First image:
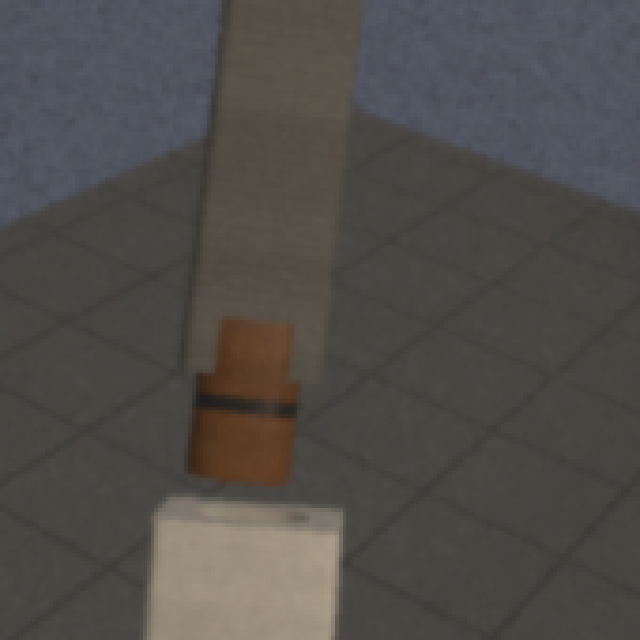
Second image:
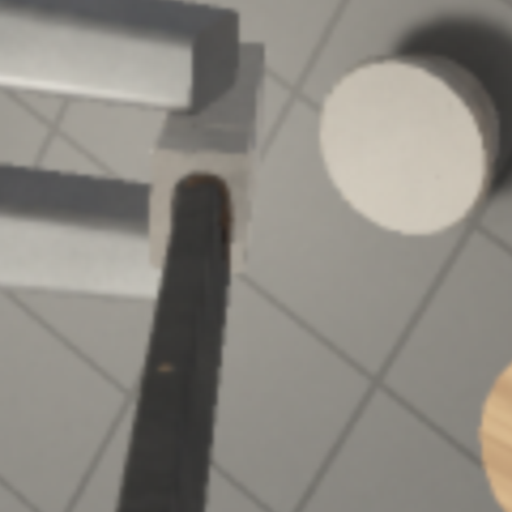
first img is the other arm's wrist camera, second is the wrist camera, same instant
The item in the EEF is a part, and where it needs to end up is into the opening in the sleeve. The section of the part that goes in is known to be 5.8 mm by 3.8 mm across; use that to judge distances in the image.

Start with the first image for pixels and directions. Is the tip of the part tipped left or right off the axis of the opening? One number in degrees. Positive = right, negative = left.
-2.5
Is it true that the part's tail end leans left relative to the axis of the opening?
No
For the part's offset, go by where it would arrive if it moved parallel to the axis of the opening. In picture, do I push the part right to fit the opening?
Yes
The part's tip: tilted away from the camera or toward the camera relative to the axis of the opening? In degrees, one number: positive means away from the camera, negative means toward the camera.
-0.5
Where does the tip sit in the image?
(237, 477)
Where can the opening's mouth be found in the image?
(251, 513)
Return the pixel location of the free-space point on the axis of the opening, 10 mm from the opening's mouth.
(265, 325)
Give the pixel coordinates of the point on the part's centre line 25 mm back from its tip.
(290, 24)
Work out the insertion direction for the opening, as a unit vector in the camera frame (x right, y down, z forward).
[-0.07, 0.99, -0.13]
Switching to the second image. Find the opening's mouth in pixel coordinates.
(198, 211)
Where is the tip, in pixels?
(208, 207)
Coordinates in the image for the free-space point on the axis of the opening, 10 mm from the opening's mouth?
(189, 255)
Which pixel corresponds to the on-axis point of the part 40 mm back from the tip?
(171, 457)
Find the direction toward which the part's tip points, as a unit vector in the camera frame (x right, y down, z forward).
[0.06, -0.16, 0.99]
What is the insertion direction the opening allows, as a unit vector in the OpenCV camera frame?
[0.07, -0.12, 0.99]
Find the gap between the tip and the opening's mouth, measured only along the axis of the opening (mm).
1.7 mm
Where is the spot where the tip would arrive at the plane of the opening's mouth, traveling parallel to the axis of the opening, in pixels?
(209, 200)
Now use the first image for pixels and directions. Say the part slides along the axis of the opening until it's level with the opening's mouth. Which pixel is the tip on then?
(234, 509)
